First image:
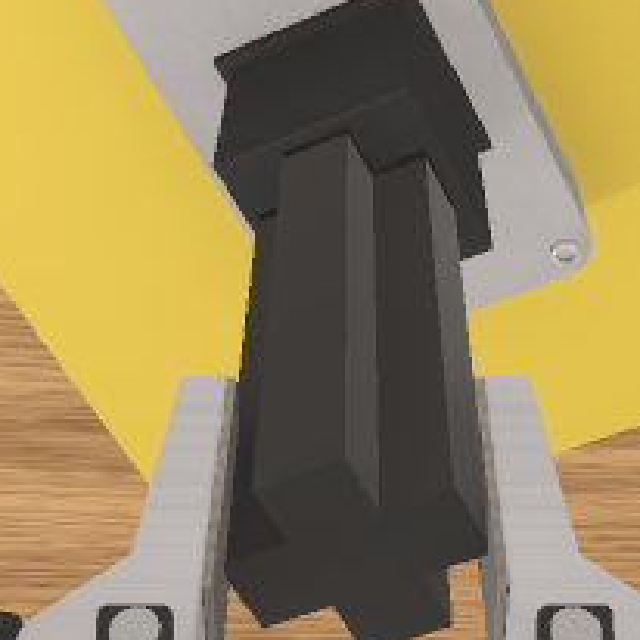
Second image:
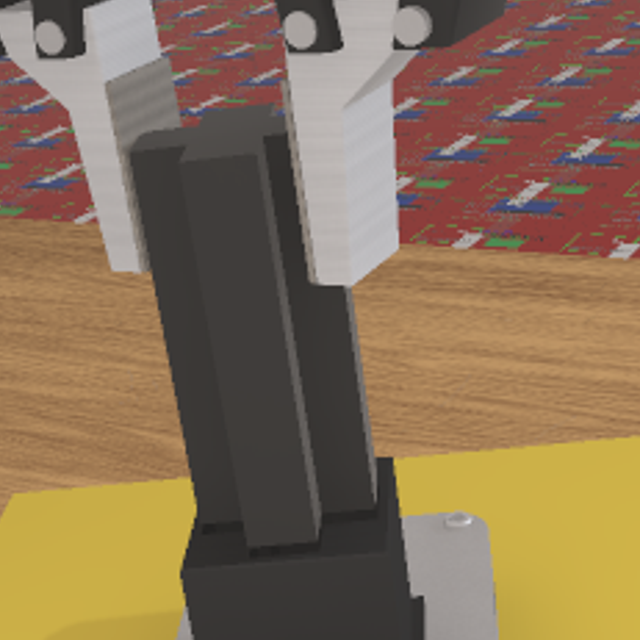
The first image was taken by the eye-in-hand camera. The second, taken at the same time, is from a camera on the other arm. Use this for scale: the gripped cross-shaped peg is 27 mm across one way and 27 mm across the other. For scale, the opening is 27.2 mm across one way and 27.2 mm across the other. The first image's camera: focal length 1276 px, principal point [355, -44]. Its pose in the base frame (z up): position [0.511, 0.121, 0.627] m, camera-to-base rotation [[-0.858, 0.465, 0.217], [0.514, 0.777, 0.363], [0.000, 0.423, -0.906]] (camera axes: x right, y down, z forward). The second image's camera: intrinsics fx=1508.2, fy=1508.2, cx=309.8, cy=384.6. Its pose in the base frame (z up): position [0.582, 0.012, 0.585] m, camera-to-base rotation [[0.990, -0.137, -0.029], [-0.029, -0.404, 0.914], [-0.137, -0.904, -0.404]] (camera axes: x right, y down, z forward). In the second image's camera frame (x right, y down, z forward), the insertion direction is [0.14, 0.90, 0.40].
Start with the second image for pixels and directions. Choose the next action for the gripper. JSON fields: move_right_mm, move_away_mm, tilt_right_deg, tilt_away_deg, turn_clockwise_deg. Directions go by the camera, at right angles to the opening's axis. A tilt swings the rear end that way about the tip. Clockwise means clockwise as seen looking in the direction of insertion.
{"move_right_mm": 0.0, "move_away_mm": 0.1, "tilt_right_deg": 0, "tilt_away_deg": 0, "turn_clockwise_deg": 0}

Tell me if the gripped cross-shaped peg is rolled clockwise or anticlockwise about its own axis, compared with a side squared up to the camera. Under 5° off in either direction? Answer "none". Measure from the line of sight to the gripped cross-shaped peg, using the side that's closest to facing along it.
Clockwise

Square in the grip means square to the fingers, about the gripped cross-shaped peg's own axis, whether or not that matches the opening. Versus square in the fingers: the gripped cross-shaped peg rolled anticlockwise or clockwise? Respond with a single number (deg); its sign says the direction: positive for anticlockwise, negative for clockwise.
25
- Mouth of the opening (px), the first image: [355, 210]
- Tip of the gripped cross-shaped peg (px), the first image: [355, 217]
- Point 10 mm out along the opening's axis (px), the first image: [355, 253]
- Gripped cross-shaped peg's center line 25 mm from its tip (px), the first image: [355, 336]
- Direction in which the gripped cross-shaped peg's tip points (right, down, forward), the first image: [0.00, -0.42, 0.91]
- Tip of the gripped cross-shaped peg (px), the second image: [289, 499]
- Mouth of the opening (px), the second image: [291, 509]
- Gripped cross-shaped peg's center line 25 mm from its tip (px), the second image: [265, 352]
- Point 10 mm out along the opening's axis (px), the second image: [282, 452]
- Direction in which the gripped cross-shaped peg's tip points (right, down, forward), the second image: [0.14, 0.90, 0.40]
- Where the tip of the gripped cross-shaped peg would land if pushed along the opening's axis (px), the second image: [291, 510]
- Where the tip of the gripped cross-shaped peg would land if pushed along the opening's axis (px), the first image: [355, 209]
